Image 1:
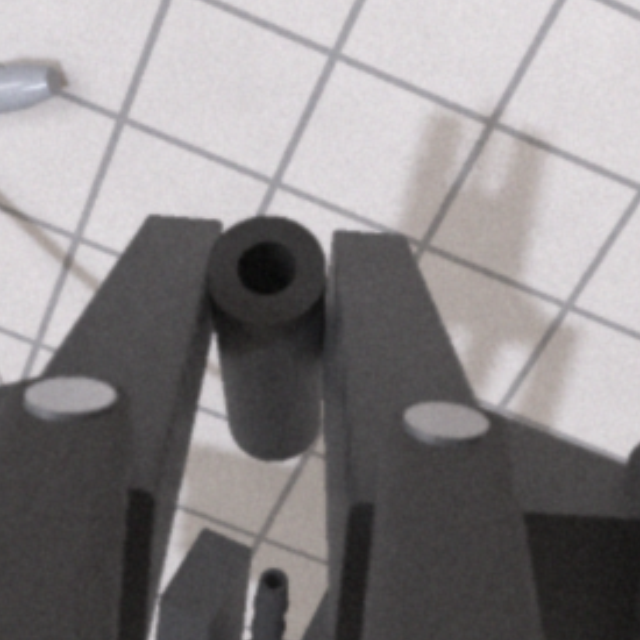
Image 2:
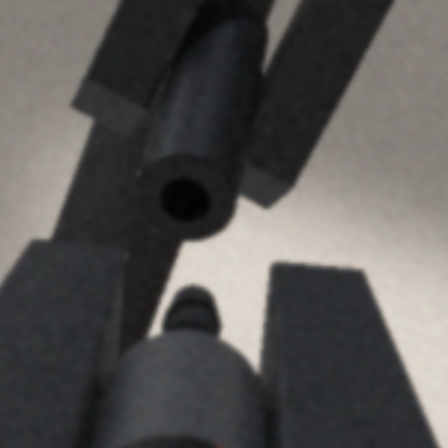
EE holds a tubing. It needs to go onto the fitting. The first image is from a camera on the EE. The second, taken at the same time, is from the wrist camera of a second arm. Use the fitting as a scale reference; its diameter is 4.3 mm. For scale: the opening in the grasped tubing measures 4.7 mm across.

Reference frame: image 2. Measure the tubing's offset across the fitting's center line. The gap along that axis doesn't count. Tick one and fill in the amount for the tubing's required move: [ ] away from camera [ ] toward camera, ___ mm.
Away from camera, 1 mm

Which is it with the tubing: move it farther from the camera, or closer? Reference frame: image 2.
Move it farther from the camera, 1 mm.

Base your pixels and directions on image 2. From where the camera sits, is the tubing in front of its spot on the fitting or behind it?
in front

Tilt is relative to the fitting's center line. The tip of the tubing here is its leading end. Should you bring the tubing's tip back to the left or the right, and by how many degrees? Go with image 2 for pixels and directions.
The right, 3.3°

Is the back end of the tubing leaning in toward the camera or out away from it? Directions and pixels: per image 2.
toward

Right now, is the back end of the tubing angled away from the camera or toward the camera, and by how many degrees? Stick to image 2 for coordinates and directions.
Toward the camera, 18.7 degrees

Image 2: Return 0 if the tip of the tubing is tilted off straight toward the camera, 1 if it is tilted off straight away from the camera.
1

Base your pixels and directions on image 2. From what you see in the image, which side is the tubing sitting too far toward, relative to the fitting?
The left
